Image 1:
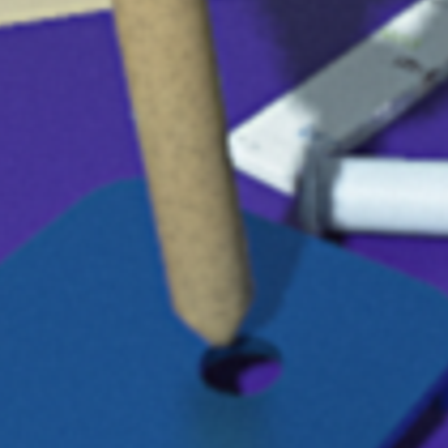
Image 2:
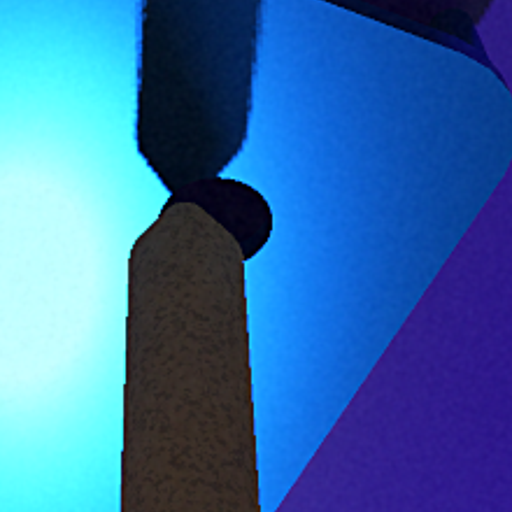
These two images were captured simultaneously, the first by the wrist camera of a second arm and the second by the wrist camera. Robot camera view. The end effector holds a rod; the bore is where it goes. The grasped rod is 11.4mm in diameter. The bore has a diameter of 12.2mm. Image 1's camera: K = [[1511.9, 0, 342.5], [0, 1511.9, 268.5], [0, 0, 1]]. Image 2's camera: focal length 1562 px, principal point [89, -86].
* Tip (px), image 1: [220, 333]
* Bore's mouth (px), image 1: [240, 365]
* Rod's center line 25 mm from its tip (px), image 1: [194, 192]
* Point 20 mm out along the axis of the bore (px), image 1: [228, 257]
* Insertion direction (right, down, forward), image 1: [0.03, 0.76, 0.65]
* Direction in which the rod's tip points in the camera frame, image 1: [0.08, 0.77, 0.63]
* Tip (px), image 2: [185, 220]
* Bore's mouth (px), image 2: [214, 224]
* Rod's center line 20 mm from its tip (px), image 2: [187, 356]
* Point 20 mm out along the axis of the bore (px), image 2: [231, 359]
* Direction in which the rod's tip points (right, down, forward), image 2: [0.04, -0.45, 0.89]
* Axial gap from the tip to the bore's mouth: 2.9 mm
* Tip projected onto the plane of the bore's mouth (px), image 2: [183, 202]
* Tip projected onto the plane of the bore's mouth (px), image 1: [222, 348]

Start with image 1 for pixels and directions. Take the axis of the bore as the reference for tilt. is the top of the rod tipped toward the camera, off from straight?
no

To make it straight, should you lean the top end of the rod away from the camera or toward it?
toward

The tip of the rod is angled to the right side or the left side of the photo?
It is angled to the right side.

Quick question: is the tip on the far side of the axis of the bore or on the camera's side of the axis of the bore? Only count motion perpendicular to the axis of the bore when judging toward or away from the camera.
Far side

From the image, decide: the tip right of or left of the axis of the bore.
Left

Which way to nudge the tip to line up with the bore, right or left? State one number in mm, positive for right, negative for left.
+2.3
